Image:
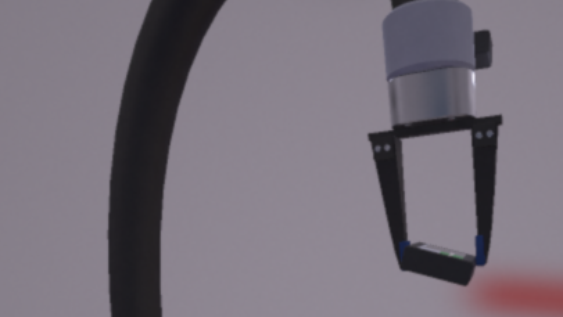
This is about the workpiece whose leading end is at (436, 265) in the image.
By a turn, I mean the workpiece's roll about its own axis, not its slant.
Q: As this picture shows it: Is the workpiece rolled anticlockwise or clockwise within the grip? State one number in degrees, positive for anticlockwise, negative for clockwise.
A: -18

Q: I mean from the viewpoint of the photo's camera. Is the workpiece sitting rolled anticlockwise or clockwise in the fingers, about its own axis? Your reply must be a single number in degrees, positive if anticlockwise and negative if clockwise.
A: -18

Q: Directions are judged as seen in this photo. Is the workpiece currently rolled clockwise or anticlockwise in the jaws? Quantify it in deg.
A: clockwise, 18 degrees

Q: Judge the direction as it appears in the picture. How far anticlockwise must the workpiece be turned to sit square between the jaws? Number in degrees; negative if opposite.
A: 18
